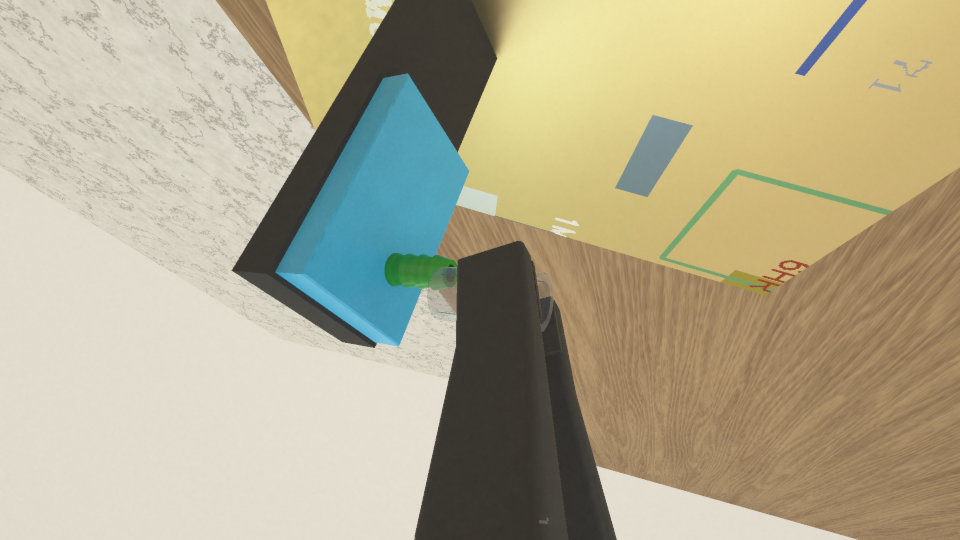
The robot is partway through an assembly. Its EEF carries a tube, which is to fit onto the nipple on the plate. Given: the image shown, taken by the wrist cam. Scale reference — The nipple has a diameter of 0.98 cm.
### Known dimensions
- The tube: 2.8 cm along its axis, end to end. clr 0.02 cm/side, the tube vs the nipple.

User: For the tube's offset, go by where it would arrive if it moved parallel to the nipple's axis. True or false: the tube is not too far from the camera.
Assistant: True
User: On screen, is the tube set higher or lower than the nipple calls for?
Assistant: lower
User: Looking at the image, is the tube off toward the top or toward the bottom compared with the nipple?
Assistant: It's off toward the bottom of the image.
